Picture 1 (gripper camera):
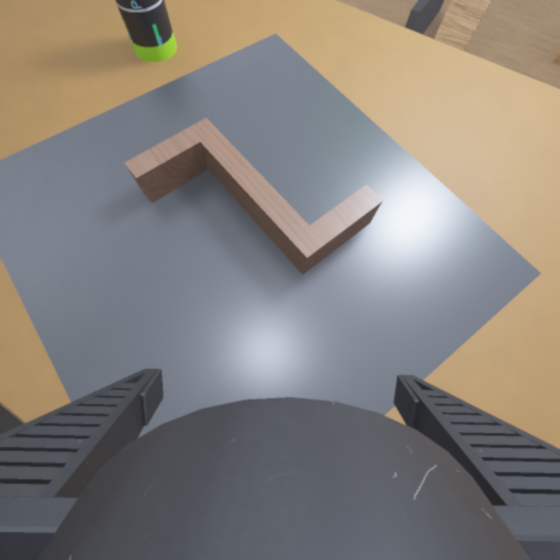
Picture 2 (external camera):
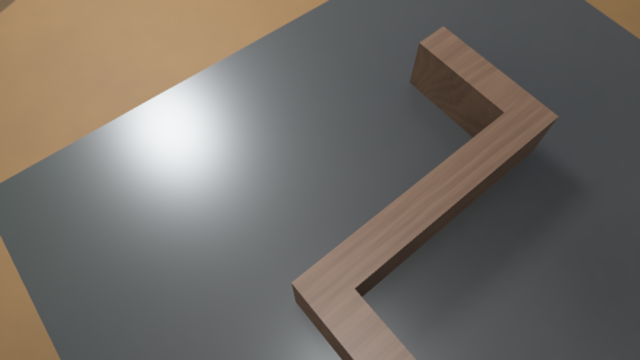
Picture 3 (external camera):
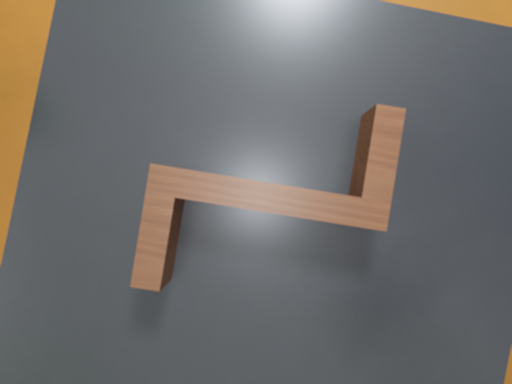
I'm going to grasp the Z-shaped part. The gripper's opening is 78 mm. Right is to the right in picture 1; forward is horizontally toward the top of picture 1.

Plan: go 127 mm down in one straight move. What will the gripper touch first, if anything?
The table
